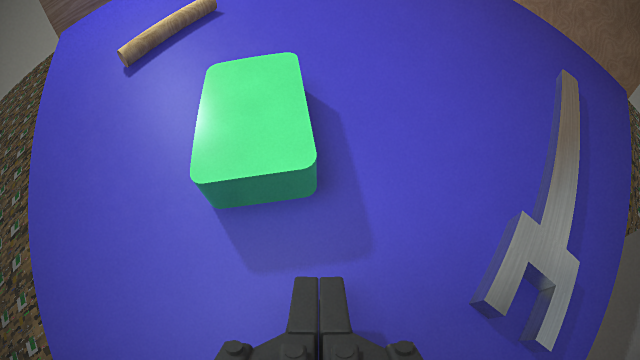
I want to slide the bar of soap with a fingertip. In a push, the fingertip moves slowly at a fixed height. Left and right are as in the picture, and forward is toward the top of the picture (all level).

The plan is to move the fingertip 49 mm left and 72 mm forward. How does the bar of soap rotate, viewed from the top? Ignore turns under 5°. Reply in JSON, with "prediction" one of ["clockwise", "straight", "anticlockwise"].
{"prediction": "clockwise"}
